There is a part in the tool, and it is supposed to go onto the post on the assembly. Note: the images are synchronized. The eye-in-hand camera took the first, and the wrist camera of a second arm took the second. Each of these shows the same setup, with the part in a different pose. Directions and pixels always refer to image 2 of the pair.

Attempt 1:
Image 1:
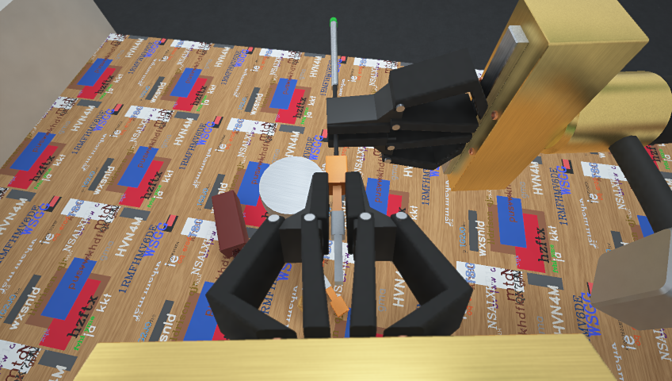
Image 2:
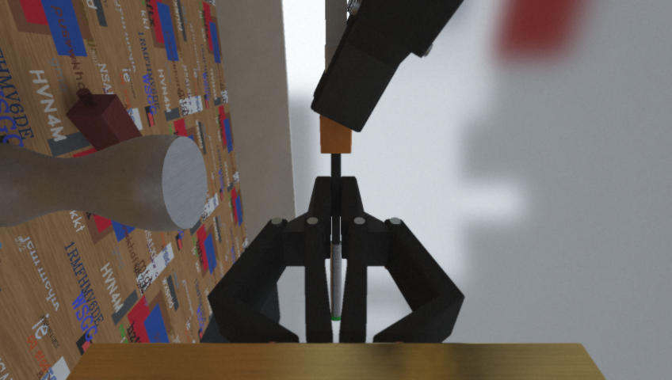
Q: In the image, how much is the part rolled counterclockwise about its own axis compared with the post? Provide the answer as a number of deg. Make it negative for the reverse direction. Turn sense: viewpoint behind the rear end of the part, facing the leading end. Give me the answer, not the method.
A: 0
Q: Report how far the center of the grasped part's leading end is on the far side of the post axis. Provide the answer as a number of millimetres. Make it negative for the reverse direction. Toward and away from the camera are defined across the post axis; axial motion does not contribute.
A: 0.0
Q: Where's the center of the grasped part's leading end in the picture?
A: (335, 148)
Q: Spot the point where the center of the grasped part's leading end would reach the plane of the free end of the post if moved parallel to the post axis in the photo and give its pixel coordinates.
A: (335, 153)

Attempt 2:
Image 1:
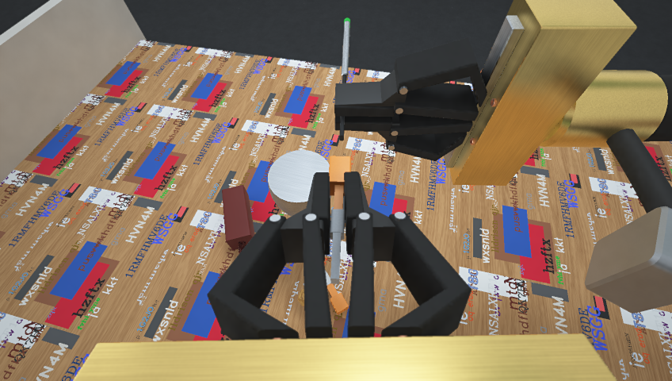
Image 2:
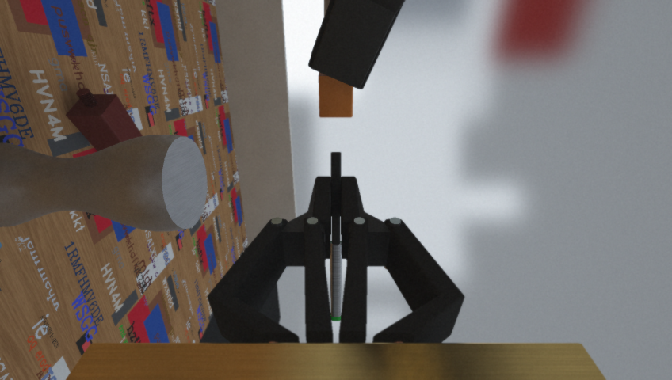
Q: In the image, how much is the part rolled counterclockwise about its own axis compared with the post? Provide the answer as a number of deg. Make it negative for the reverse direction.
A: 0
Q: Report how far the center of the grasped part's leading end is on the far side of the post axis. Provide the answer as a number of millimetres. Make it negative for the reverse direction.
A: -0.1
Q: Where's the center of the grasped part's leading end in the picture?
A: (335, 113)
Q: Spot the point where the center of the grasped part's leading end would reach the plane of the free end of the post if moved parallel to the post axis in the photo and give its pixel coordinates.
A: (335, 153)

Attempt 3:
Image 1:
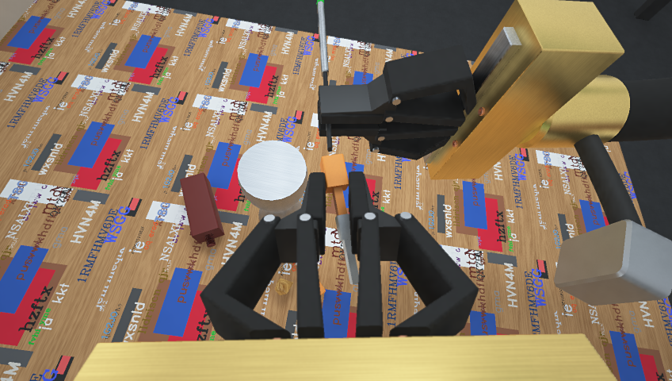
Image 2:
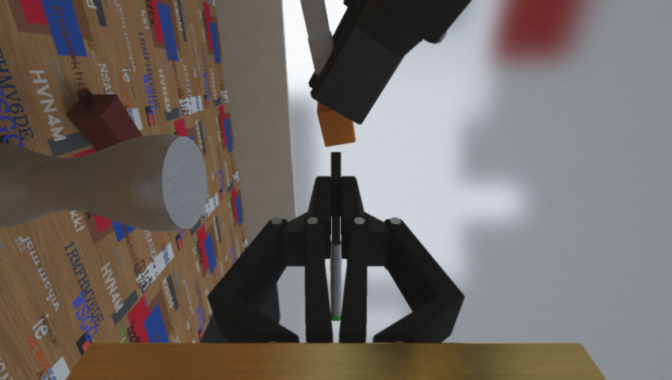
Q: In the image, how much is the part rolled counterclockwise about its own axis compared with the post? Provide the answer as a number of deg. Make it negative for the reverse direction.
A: 0
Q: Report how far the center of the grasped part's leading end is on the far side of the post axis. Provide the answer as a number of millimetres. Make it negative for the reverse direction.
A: 0.1
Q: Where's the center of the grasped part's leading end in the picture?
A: (340, 138)
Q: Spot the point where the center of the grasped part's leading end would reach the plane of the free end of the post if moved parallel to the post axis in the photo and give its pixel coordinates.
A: (340, 152)

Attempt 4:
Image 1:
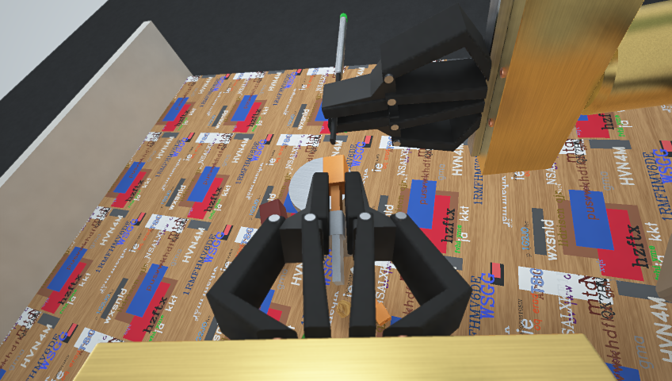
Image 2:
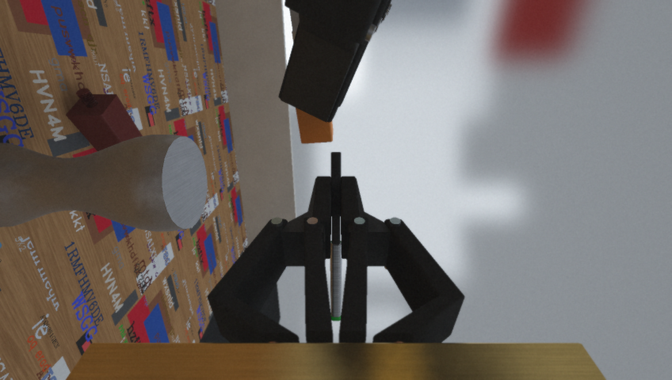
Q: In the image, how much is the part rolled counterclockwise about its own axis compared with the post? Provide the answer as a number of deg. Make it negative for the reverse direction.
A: -1
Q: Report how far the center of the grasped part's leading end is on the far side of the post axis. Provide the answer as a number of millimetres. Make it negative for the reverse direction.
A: -0.2
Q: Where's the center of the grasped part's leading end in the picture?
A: (317, 137)
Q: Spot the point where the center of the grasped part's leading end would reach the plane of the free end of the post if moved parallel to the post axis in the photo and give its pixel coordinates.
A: (318, 153)

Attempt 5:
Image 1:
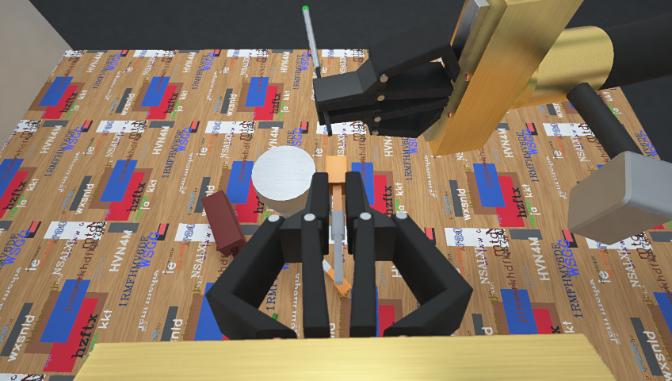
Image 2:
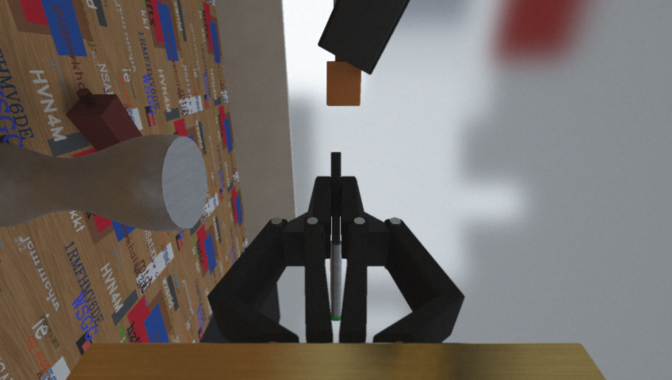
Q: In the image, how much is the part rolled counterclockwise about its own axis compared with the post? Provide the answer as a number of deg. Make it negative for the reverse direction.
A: 0
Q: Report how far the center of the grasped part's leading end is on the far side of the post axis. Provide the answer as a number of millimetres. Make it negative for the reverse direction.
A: 0.1
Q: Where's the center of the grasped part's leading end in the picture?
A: (343, 103)
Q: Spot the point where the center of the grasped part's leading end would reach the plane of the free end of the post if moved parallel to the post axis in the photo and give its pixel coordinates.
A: (342, 152)
